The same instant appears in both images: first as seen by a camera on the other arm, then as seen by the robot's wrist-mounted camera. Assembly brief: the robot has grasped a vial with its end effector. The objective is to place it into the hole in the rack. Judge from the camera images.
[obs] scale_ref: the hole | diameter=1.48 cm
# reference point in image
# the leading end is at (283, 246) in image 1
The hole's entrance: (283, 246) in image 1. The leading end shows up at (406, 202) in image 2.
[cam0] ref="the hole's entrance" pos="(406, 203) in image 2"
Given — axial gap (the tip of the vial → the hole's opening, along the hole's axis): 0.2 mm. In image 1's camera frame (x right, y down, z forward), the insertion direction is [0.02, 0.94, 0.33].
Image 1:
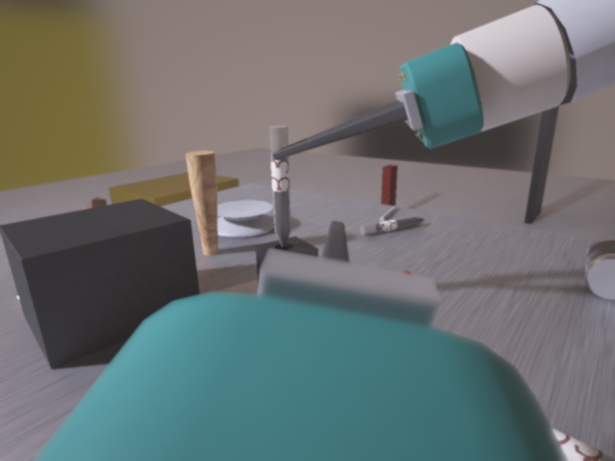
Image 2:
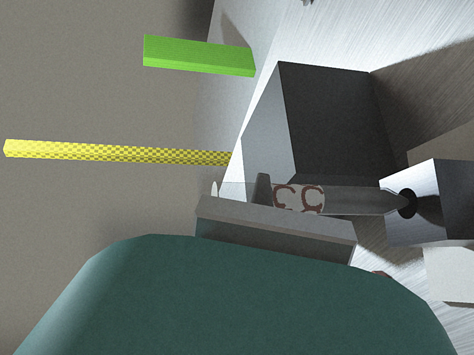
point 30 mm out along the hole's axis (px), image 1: (282, 210)
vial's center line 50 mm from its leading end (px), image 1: (281, 184)
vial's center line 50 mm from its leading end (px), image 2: (309, 199)
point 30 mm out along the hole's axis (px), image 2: (350, 202)
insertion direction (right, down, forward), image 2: [0.97, 0.04, 0.26]
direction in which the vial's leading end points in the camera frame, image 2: [0.97, 0.04, 0.26]
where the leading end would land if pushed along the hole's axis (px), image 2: (406, 202)
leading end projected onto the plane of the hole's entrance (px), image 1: (283, 246)
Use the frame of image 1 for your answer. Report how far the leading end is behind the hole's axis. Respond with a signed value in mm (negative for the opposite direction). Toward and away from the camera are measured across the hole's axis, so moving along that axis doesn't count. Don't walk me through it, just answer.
0.7
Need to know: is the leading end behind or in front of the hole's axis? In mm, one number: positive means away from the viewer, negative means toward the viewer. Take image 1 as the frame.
0.7
